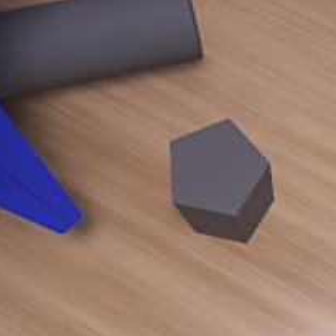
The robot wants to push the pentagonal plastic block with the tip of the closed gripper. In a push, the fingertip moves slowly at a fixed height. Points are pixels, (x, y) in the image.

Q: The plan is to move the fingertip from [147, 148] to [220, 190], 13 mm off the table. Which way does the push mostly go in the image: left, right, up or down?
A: right

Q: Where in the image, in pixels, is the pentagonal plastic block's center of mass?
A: [223, 187]

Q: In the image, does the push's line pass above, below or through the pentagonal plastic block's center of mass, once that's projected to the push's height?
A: Through it

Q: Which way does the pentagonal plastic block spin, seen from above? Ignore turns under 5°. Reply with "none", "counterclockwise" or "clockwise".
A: none
